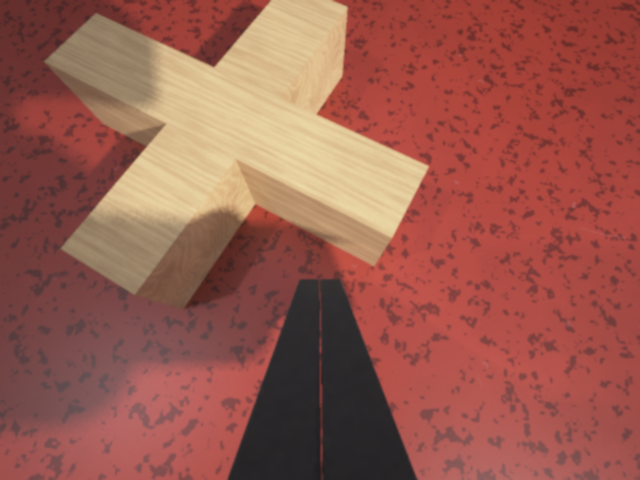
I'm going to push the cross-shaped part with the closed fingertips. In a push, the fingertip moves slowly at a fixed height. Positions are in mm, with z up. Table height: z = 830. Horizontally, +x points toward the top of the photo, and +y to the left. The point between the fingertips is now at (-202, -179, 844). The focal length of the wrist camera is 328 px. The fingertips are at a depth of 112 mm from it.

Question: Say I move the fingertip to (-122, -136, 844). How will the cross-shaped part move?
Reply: It slides along with almost no turn.

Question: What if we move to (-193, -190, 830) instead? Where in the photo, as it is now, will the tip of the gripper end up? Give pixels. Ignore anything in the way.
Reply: (346, 280)

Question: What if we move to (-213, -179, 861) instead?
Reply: (318, 328)
